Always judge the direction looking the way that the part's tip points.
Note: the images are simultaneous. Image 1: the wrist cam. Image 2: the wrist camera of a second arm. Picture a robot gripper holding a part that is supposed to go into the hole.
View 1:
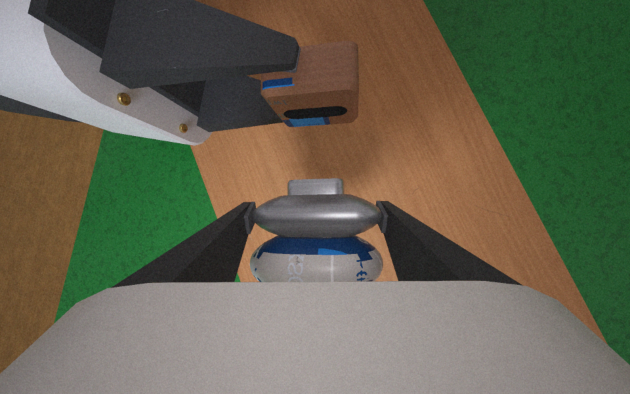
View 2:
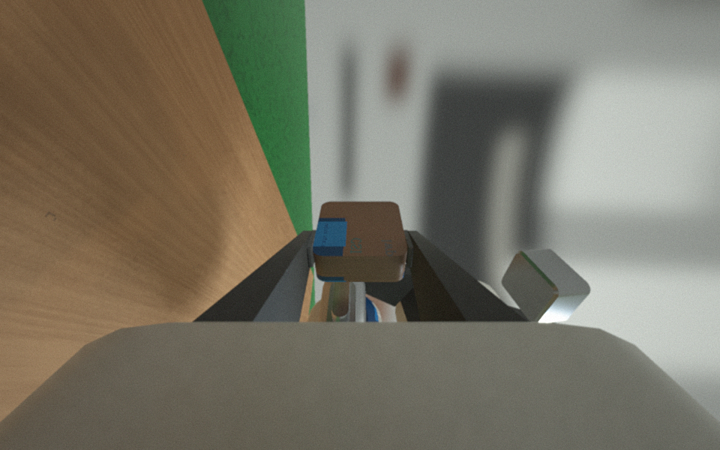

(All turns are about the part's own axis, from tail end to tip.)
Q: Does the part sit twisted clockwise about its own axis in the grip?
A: No
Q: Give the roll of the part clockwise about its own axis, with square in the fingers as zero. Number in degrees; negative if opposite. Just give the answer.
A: -9
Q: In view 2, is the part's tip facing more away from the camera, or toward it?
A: Toward
